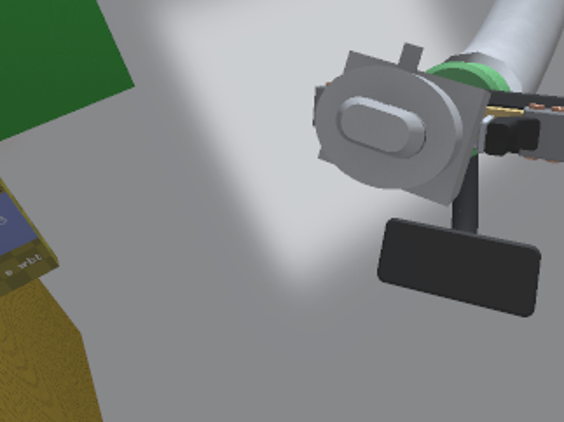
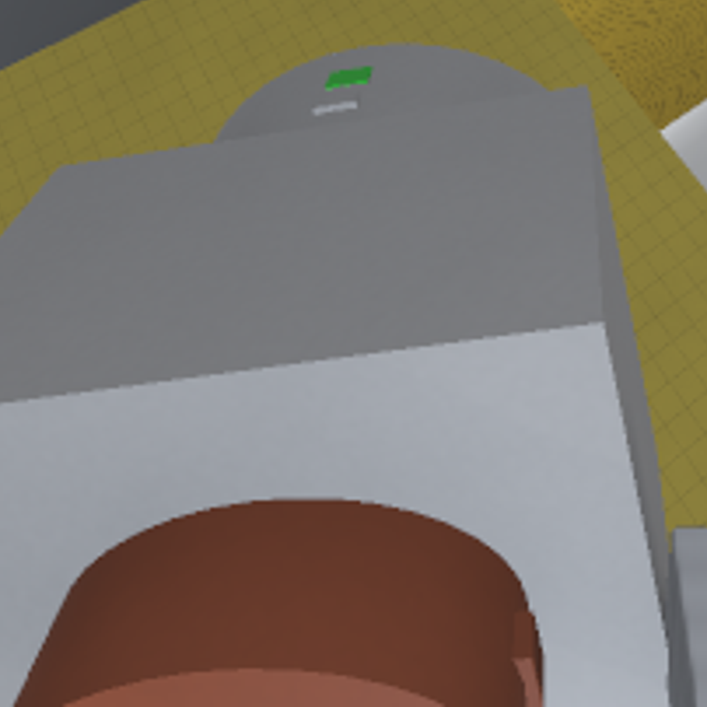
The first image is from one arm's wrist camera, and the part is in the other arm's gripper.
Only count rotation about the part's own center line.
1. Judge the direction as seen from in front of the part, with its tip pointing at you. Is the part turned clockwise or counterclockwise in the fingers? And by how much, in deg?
11° clockwise
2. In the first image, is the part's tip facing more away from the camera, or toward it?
toward
